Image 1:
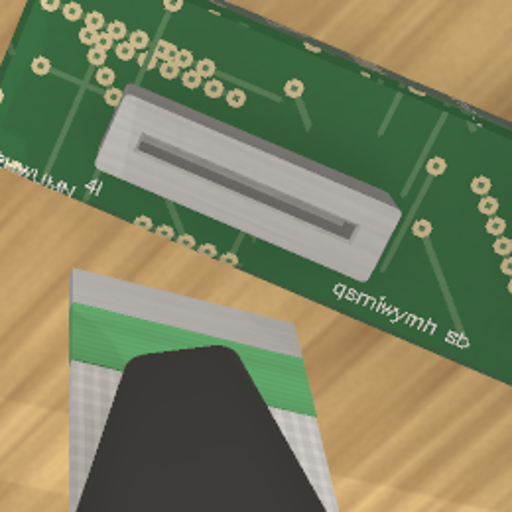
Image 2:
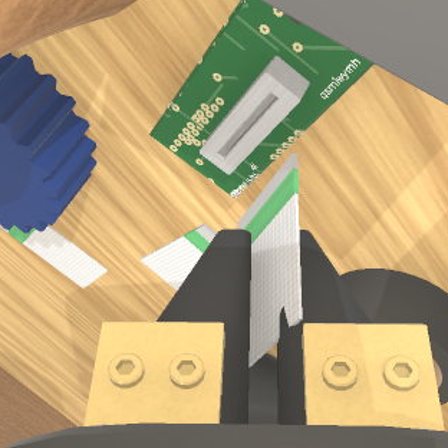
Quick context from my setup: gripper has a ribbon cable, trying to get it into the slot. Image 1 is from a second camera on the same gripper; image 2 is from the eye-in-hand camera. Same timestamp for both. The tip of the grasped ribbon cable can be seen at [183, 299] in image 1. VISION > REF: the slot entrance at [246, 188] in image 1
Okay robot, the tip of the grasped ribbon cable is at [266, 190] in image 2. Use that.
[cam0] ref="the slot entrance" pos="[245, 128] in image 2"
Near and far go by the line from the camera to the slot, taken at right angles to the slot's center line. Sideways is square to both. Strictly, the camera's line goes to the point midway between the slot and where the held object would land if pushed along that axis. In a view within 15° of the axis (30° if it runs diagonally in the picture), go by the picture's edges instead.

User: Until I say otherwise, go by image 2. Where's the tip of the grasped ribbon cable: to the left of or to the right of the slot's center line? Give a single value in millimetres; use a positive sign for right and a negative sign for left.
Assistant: 9.2
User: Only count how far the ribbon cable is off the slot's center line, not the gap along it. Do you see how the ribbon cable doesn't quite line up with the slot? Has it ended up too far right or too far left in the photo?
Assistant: It's ended up too far right.
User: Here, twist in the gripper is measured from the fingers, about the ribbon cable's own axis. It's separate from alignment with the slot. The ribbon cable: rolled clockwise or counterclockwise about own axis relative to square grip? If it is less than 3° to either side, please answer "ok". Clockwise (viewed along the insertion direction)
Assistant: clockwise
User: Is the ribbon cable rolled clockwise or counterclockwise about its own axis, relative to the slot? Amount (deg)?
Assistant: counterclockwise, 2.8°
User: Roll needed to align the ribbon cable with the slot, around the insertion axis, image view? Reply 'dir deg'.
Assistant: cw 2.8
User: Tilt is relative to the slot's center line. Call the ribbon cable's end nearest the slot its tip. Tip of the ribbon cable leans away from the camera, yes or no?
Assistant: Yes
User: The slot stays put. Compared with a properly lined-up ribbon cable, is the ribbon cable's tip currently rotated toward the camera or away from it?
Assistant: The tip is rotated 9.9° away from the camera.
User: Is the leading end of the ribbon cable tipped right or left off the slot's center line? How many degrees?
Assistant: left, 19.5°
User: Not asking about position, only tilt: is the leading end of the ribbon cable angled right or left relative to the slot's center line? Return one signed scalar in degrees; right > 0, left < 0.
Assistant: -19.5
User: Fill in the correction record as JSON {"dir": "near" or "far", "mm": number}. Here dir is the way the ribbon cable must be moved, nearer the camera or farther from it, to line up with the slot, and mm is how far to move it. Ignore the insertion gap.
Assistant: {"dir": "near", "mm": 3.8}
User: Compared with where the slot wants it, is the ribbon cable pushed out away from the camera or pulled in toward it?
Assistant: Pushed out
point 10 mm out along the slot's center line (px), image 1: [256, 226]
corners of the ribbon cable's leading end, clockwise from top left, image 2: [292, 152], [297, 154], [242, 223], [237, 221]
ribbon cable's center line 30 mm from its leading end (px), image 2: [265, 322]
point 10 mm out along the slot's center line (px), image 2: [223, 163]
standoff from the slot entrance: 7.1 mm
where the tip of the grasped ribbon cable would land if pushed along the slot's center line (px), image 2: [279, 165]
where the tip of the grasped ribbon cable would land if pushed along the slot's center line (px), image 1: [182, 268]
